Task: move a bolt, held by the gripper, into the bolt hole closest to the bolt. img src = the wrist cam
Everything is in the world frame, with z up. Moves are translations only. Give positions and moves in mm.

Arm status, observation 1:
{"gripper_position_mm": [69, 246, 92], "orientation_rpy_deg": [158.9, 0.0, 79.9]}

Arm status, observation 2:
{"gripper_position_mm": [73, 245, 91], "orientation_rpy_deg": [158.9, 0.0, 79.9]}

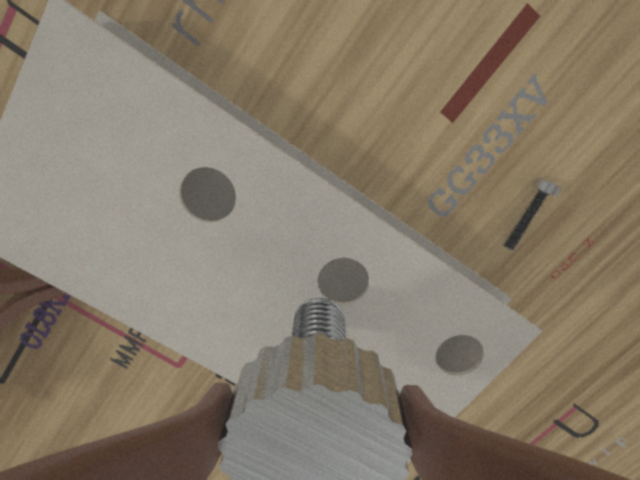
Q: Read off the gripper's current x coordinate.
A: 73
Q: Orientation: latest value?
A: [158.9, 0.0, 79.9]
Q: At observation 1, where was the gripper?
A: [69, 246, 92]
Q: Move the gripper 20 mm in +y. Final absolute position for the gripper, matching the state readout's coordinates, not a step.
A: [73, 265, 91]
